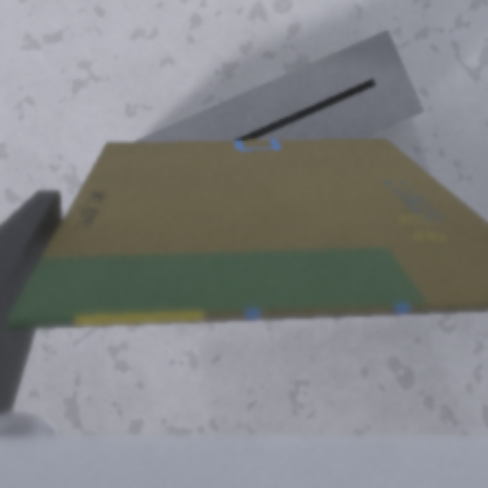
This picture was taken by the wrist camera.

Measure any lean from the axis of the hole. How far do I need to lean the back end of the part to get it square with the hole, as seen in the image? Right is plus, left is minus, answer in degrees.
-8°
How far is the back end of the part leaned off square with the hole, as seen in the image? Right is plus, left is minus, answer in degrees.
8°
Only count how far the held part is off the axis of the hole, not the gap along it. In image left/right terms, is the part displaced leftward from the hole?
Yes
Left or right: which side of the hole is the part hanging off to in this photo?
left
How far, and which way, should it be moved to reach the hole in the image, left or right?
1.1 mm right
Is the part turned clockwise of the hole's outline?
Yes.
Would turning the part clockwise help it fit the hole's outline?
No.
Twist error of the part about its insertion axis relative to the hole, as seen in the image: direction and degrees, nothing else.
clockwise 23°
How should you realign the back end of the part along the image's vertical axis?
Tilt it up
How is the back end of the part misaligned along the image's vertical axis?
Tilted down
